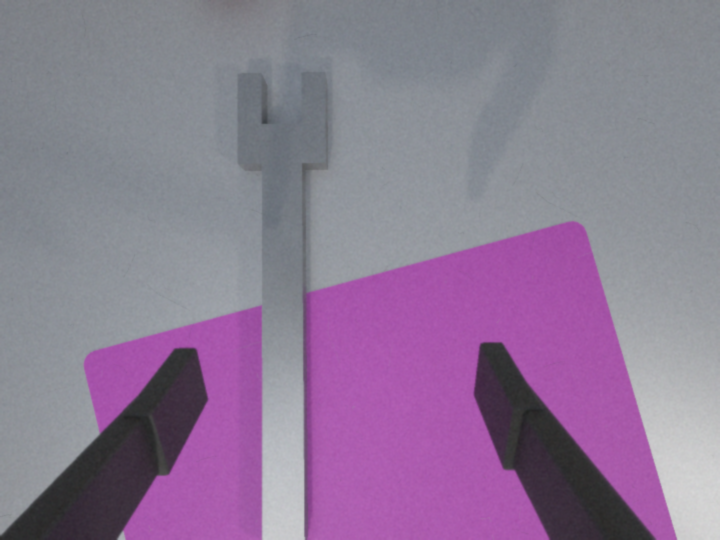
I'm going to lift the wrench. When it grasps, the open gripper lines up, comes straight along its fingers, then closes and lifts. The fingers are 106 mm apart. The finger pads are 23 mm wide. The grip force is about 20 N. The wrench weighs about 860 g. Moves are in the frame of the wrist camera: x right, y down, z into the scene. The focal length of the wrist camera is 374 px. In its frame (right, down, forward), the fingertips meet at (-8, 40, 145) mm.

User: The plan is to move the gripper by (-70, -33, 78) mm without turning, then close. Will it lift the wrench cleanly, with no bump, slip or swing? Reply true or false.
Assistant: true

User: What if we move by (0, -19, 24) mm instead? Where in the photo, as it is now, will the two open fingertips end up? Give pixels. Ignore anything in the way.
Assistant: (225, 317) and (459, 313)

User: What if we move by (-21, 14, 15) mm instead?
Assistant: (169, 397) and (415, 393)

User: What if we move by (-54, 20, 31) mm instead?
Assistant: (116, 397) and (340, 394)

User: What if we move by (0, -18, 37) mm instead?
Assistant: (235, 317) and (453, 313)

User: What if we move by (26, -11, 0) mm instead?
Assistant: (269, 345) and (542, 340)

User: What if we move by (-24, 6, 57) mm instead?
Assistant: (202, 355) and (398, 352)

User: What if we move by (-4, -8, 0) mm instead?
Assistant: (193, 353) and (465, 349)

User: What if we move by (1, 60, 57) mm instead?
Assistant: (248, 455) and (444, 452)
